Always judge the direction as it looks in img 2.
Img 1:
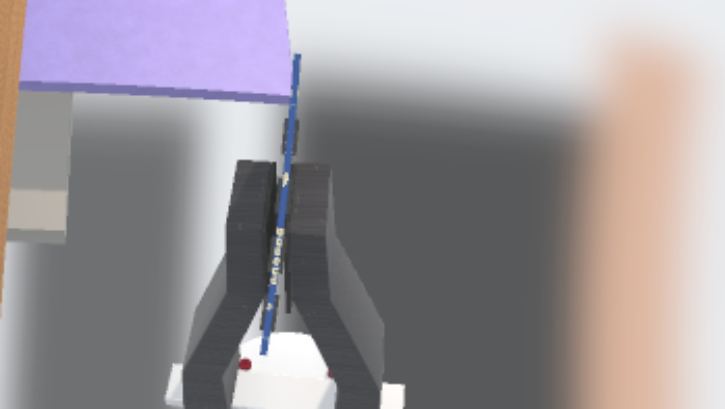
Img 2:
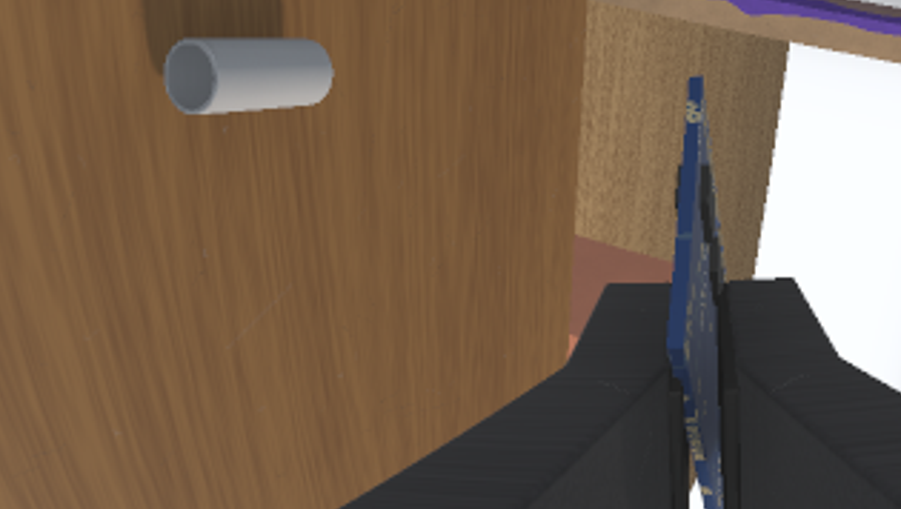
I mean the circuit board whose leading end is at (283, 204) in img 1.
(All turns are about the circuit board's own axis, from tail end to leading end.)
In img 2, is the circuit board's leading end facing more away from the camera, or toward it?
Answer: Away
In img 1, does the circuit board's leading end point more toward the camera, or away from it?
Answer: Toward
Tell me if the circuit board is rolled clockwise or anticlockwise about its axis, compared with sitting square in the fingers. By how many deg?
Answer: Anticlockwise, 3.7°
